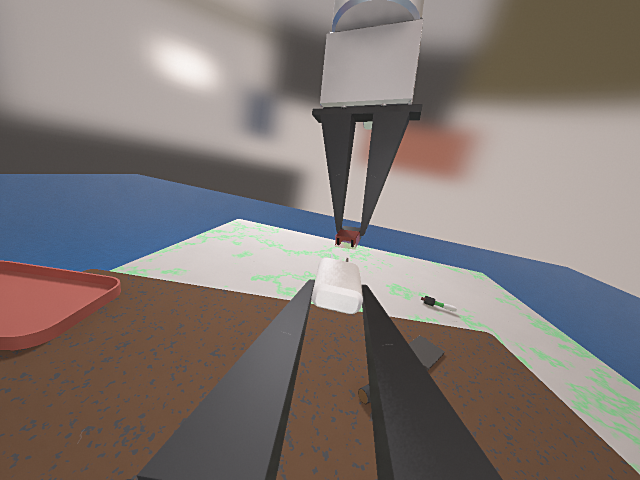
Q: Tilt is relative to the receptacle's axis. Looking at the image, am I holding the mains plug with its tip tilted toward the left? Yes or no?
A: Yes
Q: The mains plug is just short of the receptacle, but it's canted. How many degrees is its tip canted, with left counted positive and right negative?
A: +14.4°
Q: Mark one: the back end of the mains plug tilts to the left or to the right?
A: right
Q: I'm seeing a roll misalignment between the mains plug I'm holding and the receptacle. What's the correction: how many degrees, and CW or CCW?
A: 11.1° CCW
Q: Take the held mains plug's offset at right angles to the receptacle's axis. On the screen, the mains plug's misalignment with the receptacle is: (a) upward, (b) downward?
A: (b) downward
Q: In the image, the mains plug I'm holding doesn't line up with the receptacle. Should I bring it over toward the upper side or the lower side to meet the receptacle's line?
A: upper
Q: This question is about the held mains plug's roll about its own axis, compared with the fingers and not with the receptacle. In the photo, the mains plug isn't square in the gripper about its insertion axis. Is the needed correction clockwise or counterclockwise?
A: Counterclockwise
